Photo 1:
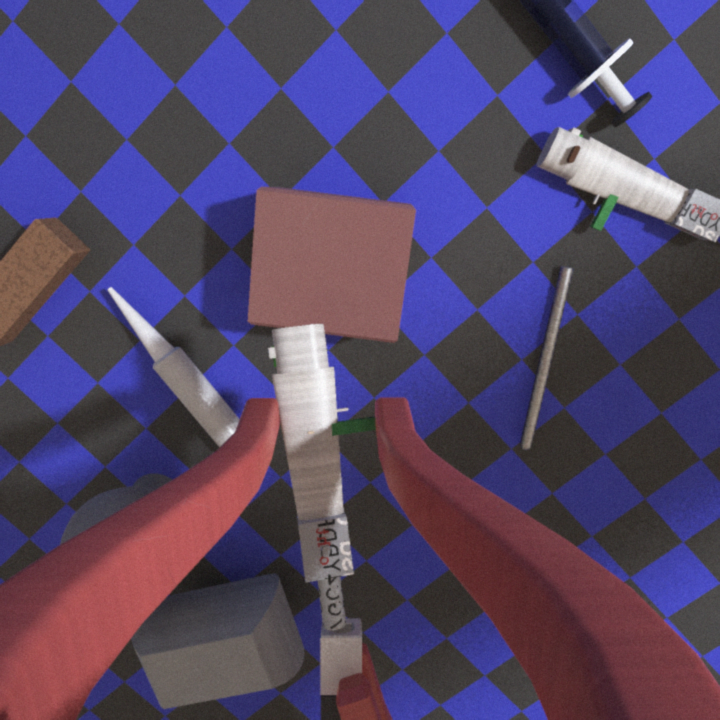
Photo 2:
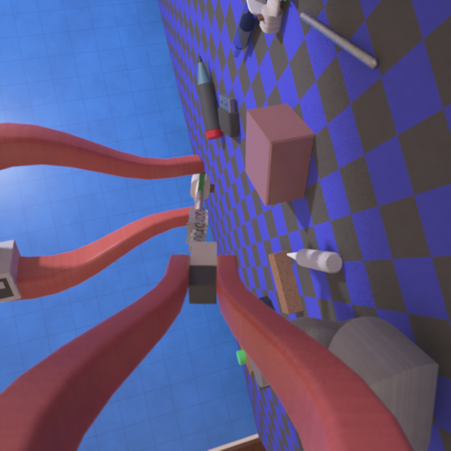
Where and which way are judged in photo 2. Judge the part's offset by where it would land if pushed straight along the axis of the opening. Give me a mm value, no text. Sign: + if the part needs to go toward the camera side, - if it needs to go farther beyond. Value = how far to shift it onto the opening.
1.8

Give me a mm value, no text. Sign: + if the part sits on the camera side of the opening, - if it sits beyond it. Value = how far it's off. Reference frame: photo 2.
-1.8

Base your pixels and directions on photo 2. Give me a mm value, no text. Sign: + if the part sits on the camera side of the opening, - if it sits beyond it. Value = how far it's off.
-1.8

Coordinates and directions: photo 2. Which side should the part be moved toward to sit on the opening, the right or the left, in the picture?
right

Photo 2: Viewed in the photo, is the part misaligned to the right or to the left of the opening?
Left

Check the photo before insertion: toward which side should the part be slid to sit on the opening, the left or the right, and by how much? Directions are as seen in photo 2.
The right, 3.7 mm

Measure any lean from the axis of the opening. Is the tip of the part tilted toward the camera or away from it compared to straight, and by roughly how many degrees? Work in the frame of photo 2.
Toward the camera, 7°

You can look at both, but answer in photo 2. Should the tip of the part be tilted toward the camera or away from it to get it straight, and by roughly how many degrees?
Away from the camera, 7°

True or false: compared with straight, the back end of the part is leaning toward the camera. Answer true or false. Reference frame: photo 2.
false
